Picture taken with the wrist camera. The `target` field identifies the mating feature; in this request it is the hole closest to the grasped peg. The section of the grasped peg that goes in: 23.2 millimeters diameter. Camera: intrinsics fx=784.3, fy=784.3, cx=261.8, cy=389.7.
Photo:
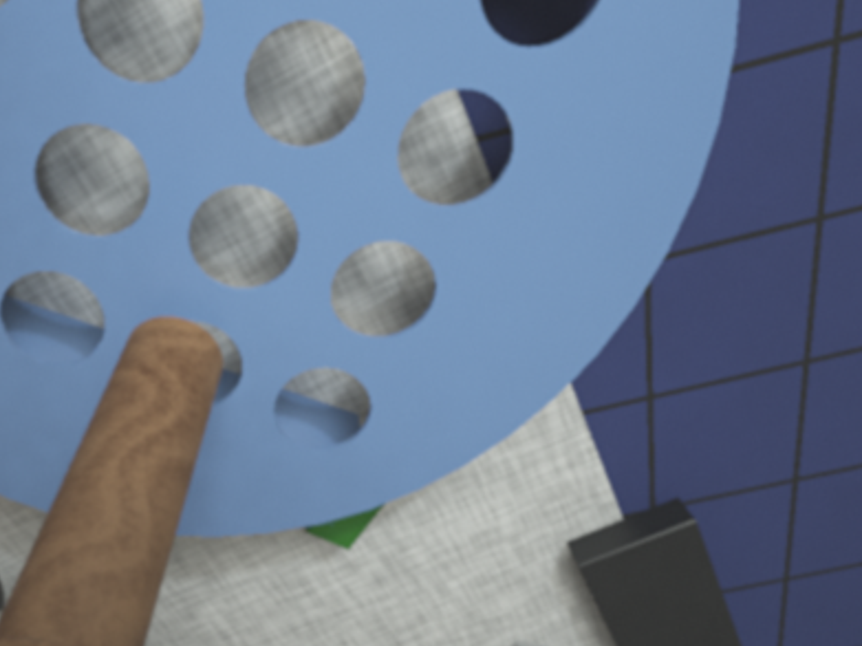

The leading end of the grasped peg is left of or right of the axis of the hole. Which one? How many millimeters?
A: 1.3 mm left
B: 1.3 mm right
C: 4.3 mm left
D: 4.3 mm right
C
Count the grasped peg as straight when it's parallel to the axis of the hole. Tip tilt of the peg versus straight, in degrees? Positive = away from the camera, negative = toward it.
-10°
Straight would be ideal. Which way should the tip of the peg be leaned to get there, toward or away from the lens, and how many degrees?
Away from the lens, 10°
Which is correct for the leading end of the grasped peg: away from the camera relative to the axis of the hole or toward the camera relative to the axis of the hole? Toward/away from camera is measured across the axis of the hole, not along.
toward
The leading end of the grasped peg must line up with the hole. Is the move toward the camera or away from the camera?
away
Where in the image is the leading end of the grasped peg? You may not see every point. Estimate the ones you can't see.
(176, 352)
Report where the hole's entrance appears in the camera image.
(192, 366)
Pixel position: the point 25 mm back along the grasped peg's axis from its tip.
(150, 422)
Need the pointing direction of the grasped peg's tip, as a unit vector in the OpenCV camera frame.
[0.13, -0.62, 0.77]
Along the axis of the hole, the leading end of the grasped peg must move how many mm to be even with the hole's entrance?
4.3 mm
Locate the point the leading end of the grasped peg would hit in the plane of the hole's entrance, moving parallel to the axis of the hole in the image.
(177, 344)
